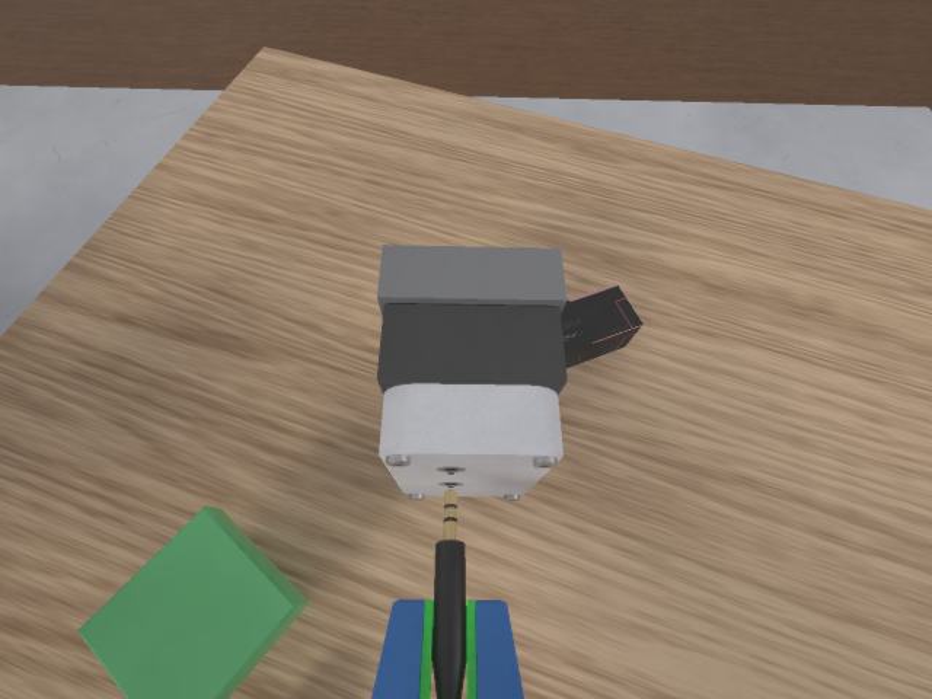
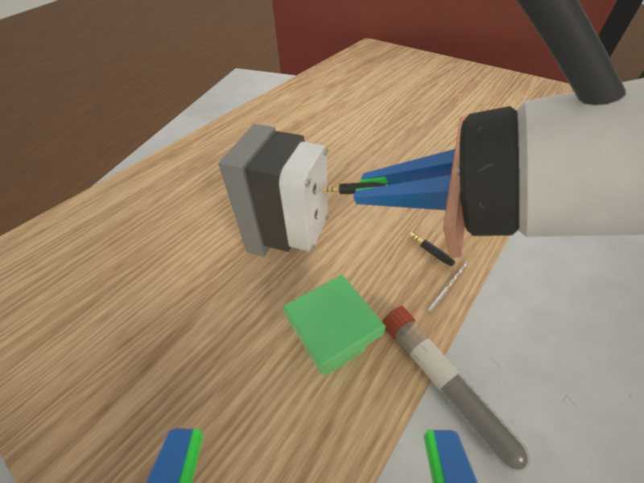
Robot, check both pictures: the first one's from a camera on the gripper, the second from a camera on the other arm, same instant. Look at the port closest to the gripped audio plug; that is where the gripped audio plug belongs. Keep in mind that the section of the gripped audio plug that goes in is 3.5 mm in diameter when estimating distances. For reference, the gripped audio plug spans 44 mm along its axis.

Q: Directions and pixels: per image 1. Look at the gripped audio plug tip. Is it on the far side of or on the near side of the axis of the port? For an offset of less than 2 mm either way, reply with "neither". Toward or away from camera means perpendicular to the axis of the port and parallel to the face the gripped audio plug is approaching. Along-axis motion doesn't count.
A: neither

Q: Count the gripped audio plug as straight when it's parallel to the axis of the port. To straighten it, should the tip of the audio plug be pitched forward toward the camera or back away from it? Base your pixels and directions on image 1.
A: The tip should be pitched forward toward the camera.

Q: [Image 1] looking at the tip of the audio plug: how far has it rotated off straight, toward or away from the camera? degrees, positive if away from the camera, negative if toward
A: +17°
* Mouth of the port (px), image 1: [451, 469]
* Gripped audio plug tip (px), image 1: [450, 491]
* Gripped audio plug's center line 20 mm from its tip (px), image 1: [450, 570]
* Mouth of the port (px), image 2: [314, 188]
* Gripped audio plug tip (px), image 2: [322, 189]
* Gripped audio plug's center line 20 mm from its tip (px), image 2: [349, 188]
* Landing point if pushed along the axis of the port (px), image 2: [314, 188]
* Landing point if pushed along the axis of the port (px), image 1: [451, 469]
